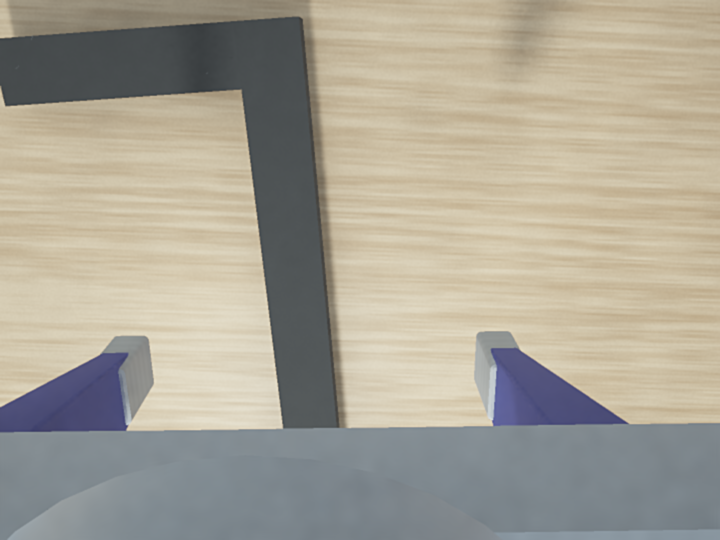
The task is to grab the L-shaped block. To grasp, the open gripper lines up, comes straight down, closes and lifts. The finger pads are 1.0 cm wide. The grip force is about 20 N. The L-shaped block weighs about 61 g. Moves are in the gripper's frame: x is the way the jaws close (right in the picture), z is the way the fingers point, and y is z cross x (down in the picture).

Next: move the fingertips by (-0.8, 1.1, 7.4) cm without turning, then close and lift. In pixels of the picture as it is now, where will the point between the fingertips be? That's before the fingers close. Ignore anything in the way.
(304, 292)

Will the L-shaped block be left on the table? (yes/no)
no

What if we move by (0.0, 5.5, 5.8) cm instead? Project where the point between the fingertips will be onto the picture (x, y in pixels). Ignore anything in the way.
(328, 428)

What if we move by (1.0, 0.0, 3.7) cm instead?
(355, 300)

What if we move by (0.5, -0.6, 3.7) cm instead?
(338, 280)

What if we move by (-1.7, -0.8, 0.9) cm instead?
(244, 314)

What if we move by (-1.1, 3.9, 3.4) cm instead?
(288, 425)

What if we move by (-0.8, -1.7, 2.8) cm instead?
(289, 254)
